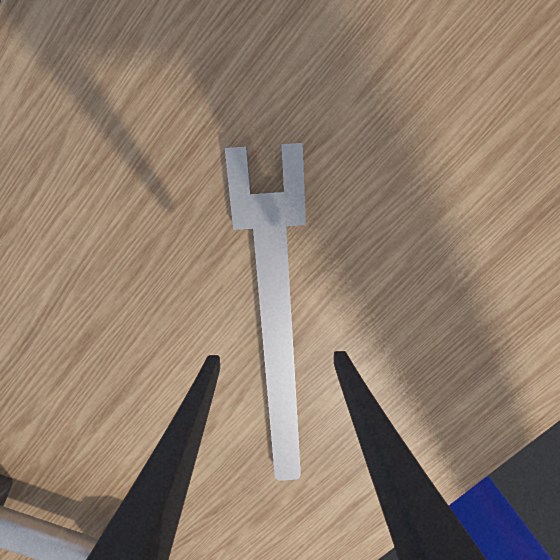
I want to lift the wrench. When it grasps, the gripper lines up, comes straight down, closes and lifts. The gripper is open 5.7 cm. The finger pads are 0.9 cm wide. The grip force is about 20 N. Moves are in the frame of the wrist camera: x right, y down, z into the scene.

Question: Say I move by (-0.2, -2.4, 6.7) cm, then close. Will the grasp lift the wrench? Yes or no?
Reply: No
